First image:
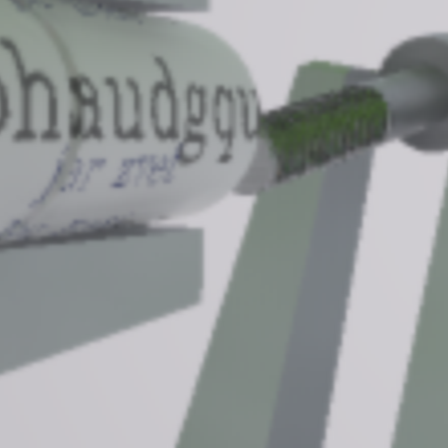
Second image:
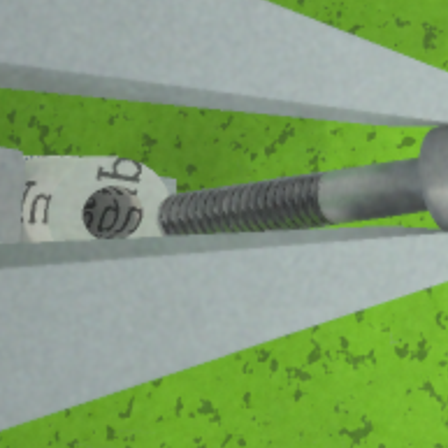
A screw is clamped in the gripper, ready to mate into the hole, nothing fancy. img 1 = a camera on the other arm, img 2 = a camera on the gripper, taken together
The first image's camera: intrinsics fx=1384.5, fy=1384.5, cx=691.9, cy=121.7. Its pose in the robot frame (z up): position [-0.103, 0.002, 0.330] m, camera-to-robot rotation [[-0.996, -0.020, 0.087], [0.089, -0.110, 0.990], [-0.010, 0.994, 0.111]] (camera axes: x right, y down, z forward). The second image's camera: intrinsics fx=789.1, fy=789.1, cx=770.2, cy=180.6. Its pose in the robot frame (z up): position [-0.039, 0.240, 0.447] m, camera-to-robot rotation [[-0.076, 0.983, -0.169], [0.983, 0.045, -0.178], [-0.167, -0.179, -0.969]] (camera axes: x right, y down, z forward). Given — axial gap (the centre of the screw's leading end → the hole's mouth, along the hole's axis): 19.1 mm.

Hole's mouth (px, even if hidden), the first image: [162, 119]
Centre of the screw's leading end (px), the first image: [240, 159]
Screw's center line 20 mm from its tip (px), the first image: [345, 123]
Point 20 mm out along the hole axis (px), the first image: [254, 121]
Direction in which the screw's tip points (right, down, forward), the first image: [-0.29, 0.18, -0.94]
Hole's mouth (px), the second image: [113, 213]
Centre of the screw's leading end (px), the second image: [178, 221]
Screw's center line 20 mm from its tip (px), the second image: [310, 201]
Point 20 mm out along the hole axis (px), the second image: [209, 218]
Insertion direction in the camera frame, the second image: [-0.96, -0.02, 0.29]
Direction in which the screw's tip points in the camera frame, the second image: [-0.99, 0.14, 0.06]
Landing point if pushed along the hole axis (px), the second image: [84, 216]
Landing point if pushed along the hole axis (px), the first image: [150, 163]

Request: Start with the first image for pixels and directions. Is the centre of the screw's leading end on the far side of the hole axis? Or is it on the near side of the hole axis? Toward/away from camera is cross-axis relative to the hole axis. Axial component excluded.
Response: Far side

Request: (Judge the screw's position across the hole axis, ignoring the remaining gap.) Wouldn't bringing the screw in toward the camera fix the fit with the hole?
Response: Yes

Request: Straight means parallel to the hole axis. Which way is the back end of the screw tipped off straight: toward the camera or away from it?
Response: The back end is tipped toward the camera.

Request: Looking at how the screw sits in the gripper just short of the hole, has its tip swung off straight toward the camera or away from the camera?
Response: Its tip has swung 12.4° away from the camera.
